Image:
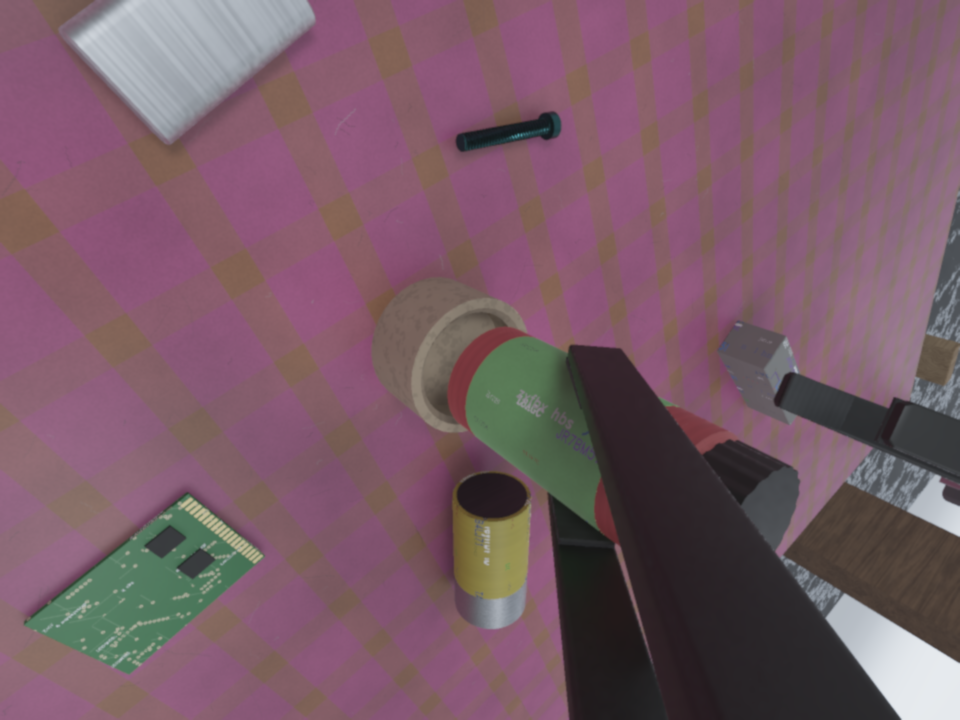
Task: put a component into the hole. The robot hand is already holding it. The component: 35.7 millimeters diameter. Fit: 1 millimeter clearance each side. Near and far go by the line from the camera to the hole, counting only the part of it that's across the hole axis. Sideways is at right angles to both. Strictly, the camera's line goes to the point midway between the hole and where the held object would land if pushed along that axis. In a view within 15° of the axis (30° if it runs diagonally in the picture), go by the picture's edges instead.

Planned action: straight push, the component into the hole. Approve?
Yes. It's lined up and straight, so guide it straight in.
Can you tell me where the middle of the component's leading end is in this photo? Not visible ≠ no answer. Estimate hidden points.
(490, 377)
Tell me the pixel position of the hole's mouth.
(474, 368)
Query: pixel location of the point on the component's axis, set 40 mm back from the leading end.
(579, 432)
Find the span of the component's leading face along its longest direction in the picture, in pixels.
98 px
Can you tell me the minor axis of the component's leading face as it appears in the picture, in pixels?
69 px
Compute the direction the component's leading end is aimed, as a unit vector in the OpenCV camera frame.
[-0.59, -0.35, 0.73]
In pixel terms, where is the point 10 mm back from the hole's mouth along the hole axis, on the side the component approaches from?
(492, 379)
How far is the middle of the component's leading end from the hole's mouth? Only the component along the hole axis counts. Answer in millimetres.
9.1 mm
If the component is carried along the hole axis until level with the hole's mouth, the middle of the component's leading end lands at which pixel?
(474, 367)
